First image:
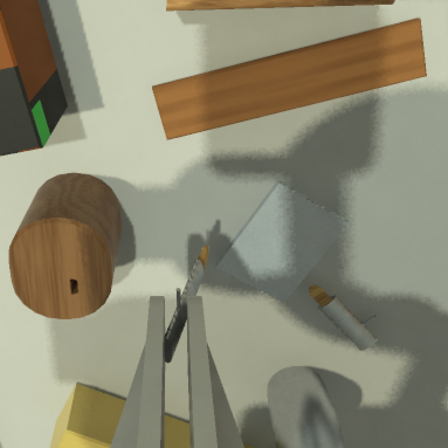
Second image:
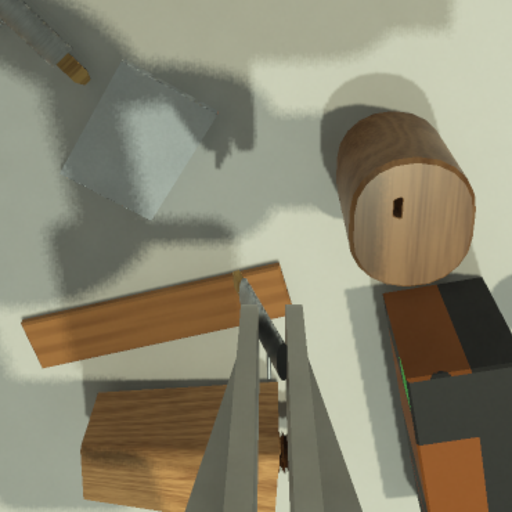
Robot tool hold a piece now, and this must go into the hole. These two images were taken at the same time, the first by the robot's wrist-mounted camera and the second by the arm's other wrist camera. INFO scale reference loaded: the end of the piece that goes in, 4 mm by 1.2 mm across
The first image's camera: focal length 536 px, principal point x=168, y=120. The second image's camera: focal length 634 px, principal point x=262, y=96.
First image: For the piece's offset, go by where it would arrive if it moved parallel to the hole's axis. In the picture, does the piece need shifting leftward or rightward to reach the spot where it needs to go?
It needs shifting leftward.
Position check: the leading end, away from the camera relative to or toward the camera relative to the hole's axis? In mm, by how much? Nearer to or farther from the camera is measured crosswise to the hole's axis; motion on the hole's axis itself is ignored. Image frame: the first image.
Toward, 16.4 mm
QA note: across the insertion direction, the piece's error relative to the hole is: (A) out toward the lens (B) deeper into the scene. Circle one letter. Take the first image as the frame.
A
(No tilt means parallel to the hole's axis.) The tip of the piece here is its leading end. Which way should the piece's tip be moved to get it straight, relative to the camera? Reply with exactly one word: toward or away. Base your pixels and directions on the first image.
away
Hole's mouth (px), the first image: x=74, y=287
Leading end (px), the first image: x=207, y=248
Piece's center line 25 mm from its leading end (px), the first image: x=173, y=333
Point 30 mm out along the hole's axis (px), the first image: x=47, y=386
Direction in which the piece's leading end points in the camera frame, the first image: [0.32, -0.44, 0.84]
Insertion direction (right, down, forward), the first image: [0.01, -0.34, 0.94]
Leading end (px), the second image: x=234, y=275
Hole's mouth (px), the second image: x=397, y=208
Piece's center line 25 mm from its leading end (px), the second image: x=274, y=347
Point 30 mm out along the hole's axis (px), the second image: x=436, y=309
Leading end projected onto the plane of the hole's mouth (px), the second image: x=235, y=265
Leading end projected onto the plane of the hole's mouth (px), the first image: x=206, y=240
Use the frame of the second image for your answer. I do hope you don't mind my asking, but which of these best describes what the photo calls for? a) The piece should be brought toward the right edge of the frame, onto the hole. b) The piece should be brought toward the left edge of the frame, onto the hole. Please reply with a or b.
a
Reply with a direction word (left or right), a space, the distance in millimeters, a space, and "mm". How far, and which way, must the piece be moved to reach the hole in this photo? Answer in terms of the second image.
right 33.4 mm
